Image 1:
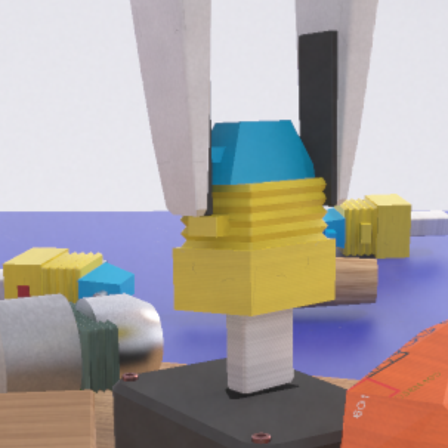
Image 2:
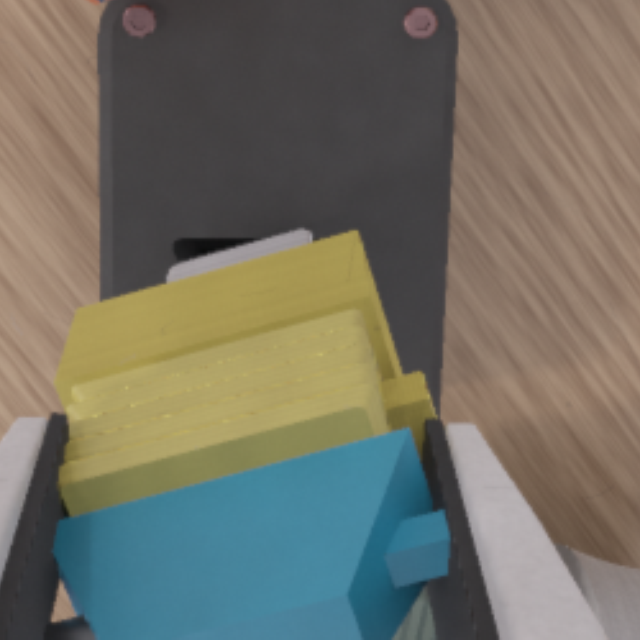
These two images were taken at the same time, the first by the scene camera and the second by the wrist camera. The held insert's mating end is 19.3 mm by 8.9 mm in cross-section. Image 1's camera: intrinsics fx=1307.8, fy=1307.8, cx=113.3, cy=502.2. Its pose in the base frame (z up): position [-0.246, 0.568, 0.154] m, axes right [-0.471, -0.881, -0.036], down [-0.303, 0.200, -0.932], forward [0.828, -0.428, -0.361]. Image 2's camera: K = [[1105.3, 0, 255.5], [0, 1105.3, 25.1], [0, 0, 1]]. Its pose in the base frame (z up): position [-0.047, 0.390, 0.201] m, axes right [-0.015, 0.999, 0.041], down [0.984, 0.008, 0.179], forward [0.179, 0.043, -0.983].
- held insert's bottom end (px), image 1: (256, 385)
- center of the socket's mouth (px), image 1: (256, 388)
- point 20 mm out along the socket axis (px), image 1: (256, 308)
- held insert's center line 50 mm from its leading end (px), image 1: (254, 175)
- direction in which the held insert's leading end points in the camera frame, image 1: [0.04, 0.96, 0.27]
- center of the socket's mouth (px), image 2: (247, 272)
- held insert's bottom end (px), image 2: (248, 274)
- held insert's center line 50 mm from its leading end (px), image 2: (243, 549)
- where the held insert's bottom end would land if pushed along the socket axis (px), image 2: (248, 272)
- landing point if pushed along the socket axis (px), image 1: (256, 388)
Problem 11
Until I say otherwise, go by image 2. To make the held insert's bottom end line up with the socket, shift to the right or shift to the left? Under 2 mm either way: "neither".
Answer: neither
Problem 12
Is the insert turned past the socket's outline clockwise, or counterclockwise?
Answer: counterclockwise
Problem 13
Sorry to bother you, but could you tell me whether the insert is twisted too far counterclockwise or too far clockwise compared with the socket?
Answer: Counterclockwise
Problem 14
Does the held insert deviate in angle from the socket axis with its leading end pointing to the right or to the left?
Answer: right
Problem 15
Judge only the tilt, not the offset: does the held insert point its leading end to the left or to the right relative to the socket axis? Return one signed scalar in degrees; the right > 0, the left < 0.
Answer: +3
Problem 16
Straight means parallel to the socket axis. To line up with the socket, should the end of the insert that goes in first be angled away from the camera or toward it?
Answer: away
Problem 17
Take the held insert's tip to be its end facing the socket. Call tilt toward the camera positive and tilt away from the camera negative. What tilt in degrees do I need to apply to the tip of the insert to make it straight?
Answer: -5°
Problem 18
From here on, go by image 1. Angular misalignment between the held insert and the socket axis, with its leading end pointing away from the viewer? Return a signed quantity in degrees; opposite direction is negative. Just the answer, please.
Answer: -5
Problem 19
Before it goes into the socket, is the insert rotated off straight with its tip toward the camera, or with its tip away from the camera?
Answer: It's rotated with its tip toward the camera.
